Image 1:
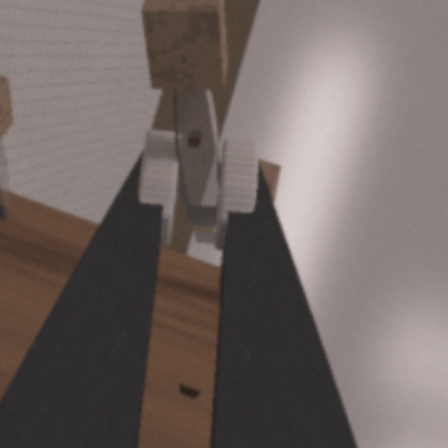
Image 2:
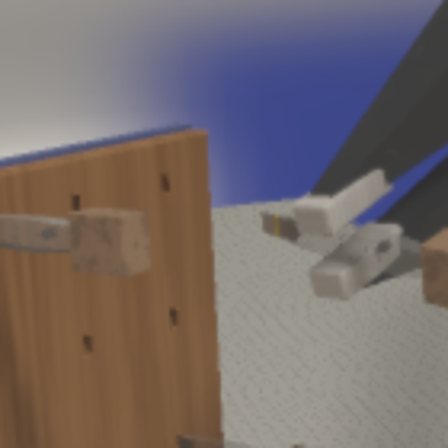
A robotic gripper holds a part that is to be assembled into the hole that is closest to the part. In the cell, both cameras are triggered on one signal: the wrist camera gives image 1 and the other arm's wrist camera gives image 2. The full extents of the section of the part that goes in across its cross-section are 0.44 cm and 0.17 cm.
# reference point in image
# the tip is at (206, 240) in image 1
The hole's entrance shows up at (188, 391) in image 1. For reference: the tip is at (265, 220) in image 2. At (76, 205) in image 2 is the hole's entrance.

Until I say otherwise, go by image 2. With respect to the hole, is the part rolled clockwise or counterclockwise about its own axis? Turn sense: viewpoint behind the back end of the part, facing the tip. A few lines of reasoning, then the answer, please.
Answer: Across its tip, its midline runs from (263, 209) to (266, 230)
Matched to the hole, that would run from (265, 208) to (264, 231)
So it's rolled about 15° counterclockwise
Final answer: counterclockwise
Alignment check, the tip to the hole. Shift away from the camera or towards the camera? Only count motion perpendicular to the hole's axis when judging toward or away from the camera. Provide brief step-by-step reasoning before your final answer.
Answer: Image 2: tip at (265, 220), hole at (76, 205)
Image 1: tip at (206, 240), hole at (188, 391)
Let g be the gap along the axis, d the offset away from image 2's camera, and s the offset downward in image 2
s ≈ 0.3 mm
In image 2 it looks 34.4 mm out along the axis: 0.67 g + 0.74 d = 34.4
In image 1 it looks 26.3 mm out along the axis: 0.49 g - 0.76 d + 0.43 s = 26.3
Solving: g = 52.2 mm, d = -0.8 mm
Final answer: away
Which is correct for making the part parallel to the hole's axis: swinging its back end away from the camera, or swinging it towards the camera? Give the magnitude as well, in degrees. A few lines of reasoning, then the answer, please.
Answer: If it were straight, the part would be seen about 50° from end-on
It's seen about 52° from end-on
Its back end leans 52 - 50 = 2° away from the camera, so its tip points towards the camera
Final answer: 2 degrees towards
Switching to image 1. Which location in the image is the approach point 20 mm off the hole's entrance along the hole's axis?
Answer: (193, 343)
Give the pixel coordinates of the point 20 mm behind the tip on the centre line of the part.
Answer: (198, 155)
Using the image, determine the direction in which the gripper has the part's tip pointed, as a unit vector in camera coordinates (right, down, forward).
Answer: [0.06, 0.73, 0.68]
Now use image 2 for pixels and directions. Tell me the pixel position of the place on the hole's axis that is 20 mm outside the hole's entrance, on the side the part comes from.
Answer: (143, 210)
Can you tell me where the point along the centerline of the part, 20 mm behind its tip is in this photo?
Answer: (355, 244)
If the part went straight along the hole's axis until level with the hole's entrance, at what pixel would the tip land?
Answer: (72, 206)
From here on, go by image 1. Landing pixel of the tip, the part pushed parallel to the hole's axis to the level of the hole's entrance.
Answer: (190, 387)
